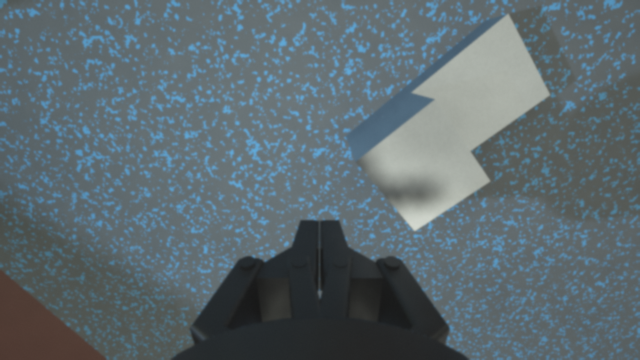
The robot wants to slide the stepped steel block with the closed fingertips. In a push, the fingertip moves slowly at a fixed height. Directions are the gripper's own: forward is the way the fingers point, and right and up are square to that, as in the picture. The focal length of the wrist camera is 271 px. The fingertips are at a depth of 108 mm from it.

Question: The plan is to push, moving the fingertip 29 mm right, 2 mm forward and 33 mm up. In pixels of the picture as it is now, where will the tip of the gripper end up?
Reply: [402, 160]

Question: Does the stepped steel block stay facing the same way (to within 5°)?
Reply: No

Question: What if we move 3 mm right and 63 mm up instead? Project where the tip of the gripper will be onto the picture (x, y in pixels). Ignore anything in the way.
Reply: [330, 69]
